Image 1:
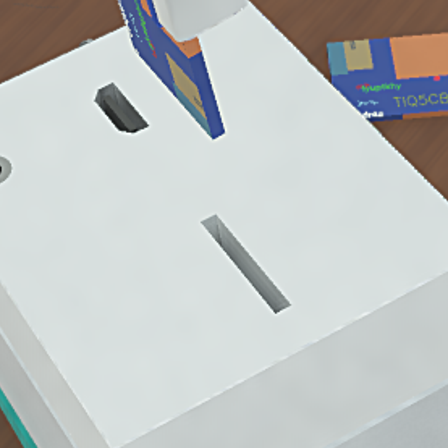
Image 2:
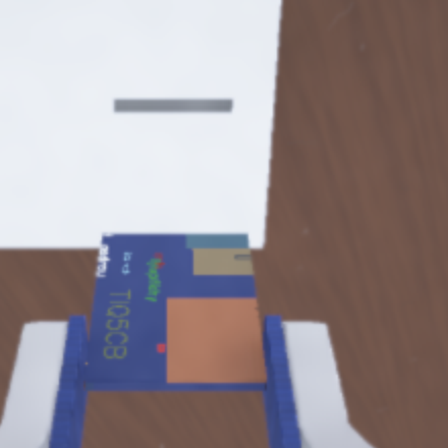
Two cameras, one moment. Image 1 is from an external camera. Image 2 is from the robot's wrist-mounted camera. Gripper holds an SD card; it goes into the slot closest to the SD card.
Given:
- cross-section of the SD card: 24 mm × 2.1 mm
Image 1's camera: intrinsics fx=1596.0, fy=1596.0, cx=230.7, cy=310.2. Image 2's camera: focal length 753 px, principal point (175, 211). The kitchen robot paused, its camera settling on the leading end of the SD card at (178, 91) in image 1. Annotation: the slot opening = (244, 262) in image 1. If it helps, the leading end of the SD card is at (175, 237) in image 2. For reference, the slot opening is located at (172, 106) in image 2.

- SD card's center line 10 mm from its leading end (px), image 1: (163, 40)
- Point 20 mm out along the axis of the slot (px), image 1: (229, 177)
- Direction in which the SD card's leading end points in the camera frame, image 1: [0.20, 0.60, 0.78]
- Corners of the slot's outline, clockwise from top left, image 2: (112, 99), (233, 99), (232, 112), (113, 112)
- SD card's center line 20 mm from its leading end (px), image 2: (175, 322)
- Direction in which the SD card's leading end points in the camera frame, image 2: [0.00, -0.59, 0.81]
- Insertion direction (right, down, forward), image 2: [0.00, -0.52, 0.86]
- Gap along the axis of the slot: 41.5 mm
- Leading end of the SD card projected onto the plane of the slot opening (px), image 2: (174, 130)
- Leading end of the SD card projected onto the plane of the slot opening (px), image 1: (216, 278)
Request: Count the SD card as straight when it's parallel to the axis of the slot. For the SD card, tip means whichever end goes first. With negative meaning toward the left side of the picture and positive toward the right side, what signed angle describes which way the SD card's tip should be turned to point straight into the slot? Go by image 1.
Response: -4.4°
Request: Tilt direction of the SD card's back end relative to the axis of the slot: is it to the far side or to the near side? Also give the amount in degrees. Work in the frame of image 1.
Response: 1.6° to the near side
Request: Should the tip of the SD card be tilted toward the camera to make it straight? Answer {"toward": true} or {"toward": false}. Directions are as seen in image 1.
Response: {"toward": true}
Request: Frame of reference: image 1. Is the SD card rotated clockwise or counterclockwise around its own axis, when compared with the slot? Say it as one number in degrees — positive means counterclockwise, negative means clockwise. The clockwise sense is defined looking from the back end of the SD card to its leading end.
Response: 0.0
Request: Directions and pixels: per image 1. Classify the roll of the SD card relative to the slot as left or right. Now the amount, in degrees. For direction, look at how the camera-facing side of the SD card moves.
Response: 0.0°
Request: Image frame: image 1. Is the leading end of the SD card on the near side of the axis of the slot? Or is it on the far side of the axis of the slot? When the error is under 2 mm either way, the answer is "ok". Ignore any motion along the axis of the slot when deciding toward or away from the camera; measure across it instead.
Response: Near side
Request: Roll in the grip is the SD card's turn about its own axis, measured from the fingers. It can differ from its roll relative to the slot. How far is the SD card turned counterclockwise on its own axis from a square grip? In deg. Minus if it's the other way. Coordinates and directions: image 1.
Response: 0.0
